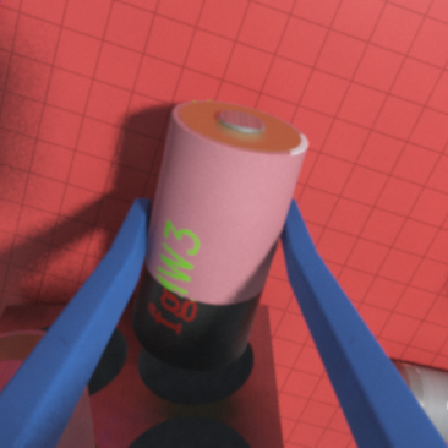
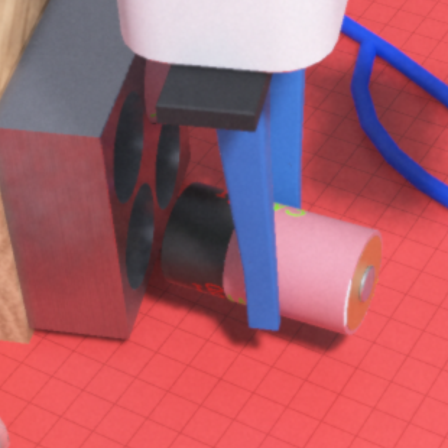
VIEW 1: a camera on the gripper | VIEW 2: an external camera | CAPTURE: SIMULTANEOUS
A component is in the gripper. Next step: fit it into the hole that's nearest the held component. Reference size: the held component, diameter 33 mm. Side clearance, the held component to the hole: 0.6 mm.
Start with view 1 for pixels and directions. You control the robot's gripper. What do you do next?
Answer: Tilt the component's tail end 13 degrees to the left, pivoting on its tip. Move the component 1.3 mm to the right and 2.7 mm further from the camera. Then push it straight in.

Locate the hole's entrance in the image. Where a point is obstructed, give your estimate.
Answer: (196, 357)

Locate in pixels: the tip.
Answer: (190, 325)

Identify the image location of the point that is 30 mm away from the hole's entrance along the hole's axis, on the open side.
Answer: (193, 271)

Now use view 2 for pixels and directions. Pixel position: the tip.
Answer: (183, 231)

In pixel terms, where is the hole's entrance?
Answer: (140, 236)

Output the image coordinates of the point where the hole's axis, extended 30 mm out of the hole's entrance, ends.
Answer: (232, 245)

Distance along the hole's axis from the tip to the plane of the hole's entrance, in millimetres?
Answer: 14.1 mm

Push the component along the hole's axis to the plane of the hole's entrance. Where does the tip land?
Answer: (140, 227)

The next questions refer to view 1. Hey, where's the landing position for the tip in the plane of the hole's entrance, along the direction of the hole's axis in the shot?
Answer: (191, 364)

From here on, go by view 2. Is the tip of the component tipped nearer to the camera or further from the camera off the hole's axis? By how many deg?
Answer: 9 degrees further

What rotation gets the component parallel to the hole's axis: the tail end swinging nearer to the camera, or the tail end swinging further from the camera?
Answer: Further
